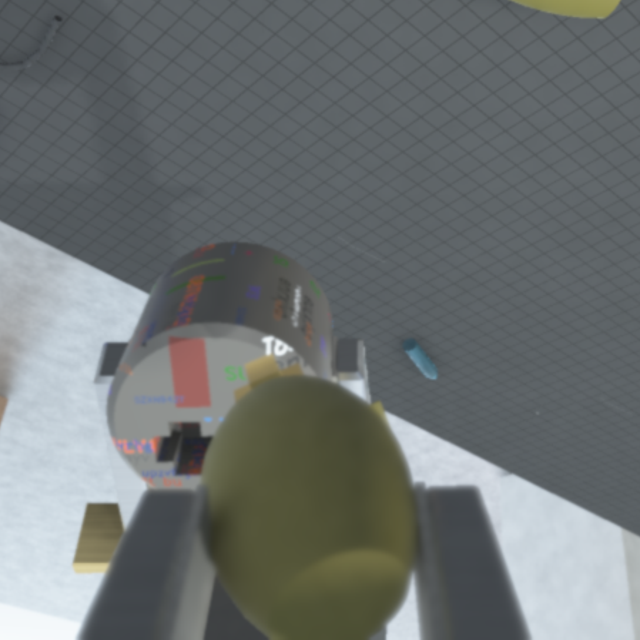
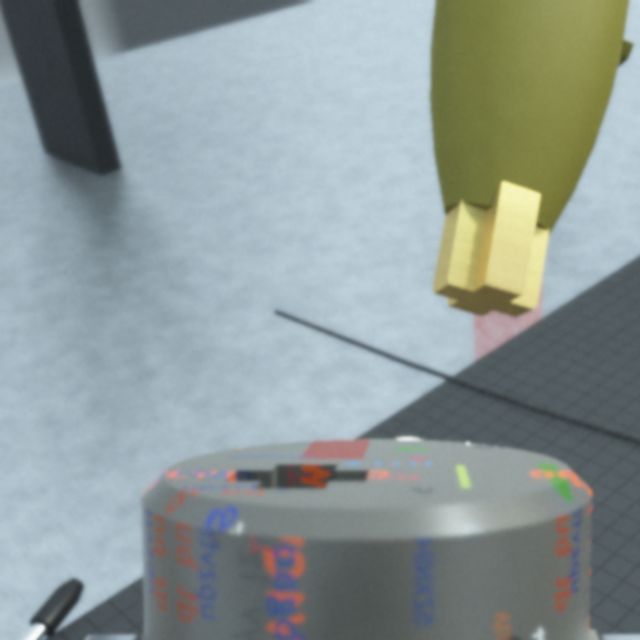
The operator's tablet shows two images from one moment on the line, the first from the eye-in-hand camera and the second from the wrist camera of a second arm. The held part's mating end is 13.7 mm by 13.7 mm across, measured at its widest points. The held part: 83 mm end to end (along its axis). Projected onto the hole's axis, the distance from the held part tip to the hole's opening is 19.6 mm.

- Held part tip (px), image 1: (271, 388)
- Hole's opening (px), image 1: (187, 449)
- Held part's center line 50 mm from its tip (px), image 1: (301, 484)
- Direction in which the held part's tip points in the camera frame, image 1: [-0.17, -0.12, 0.98]
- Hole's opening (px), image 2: (299, 475)
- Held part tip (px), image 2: (483, 301)
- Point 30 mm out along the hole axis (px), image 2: (295, 201)
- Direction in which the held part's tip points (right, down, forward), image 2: [-0.17, 0.96, -0.20]
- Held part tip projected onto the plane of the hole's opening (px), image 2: (482, 439)
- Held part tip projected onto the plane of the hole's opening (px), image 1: (278, 338)

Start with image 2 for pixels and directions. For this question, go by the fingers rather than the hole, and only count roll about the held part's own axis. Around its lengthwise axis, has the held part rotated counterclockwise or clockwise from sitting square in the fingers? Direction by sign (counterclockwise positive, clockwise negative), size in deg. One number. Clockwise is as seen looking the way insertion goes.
21

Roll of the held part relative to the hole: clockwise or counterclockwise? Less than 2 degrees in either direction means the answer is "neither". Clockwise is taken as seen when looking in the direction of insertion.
Counterclockwise

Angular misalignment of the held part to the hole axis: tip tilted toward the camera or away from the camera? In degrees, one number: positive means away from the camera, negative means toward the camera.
-17

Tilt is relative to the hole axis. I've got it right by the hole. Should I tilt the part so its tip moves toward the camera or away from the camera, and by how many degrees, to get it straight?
Tip away from the camera, 17°

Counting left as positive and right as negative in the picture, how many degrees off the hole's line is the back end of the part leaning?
-10°

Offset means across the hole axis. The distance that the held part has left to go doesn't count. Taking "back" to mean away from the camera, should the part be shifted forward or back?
forward

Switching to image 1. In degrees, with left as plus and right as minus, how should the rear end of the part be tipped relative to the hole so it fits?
+6°

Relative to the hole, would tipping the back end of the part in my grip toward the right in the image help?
No
